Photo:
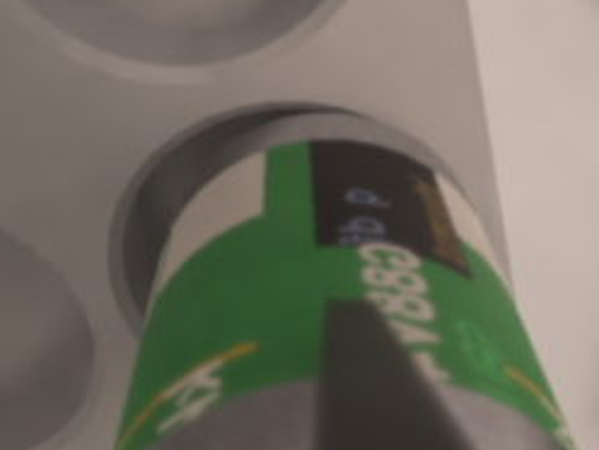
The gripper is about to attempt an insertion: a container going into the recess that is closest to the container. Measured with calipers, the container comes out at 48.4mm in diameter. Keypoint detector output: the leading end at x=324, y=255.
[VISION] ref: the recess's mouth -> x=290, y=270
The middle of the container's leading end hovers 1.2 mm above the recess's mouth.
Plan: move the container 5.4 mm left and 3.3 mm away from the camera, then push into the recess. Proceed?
No. Swing the container's tail end 3 deg away from the camera, pivoting on its leading end. Then make that move, and guide it straight in.
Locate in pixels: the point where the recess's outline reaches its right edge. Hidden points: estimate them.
x=456, y=264
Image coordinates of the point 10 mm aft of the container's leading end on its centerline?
x=326, y=288
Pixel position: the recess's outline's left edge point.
x=121, y=277
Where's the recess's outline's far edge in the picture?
x=296, y=399
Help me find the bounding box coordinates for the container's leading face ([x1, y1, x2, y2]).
[181, 122, 464, 370]
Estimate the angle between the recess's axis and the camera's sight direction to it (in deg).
33
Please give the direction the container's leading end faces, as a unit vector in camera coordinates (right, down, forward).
[-0.05, -0.47, 0.88]
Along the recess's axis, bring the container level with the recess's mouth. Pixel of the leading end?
x=323, y=251
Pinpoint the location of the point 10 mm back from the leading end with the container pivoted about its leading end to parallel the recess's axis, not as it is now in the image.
x=326, y=291
